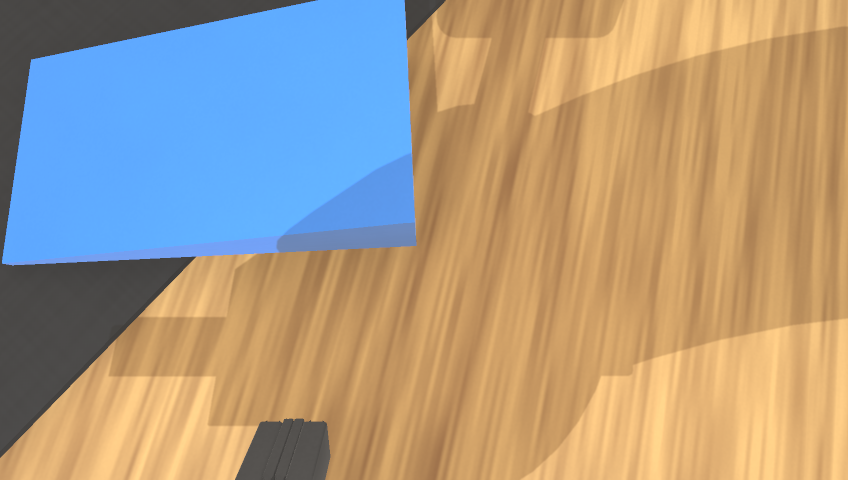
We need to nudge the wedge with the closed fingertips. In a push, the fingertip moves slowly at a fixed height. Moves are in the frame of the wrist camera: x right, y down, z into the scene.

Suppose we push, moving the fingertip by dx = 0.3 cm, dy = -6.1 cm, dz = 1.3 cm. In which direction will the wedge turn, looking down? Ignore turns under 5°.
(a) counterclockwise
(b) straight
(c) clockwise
a

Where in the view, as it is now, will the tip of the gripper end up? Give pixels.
(322, 164)
